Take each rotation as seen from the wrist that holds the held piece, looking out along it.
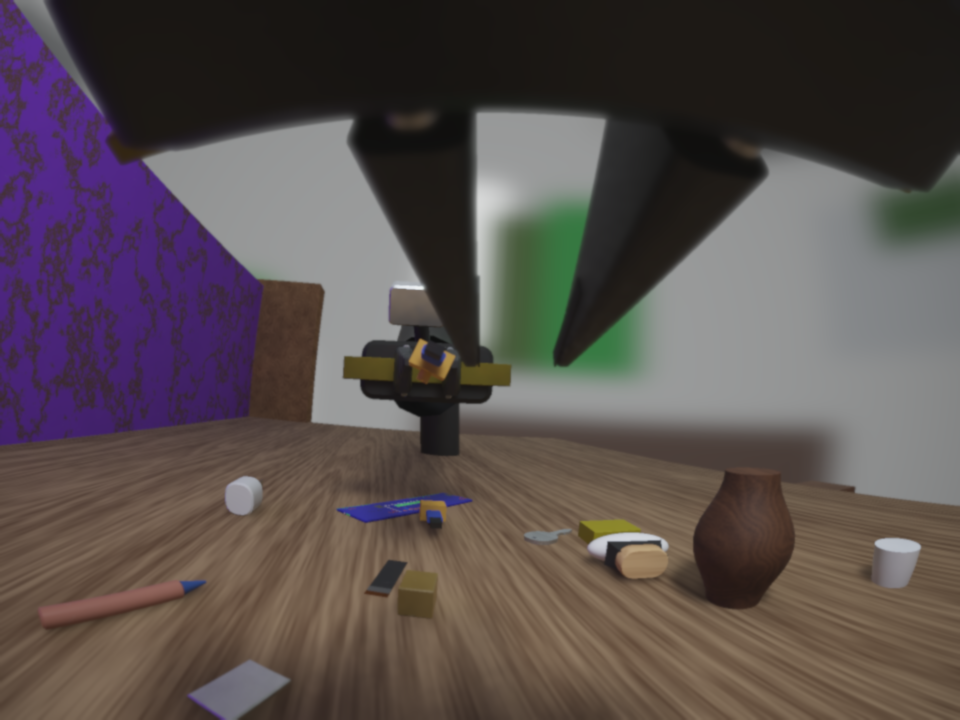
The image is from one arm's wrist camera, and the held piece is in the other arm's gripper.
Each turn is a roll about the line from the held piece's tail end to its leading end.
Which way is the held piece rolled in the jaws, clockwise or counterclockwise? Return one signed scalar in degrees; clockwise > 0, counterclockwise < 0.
-23
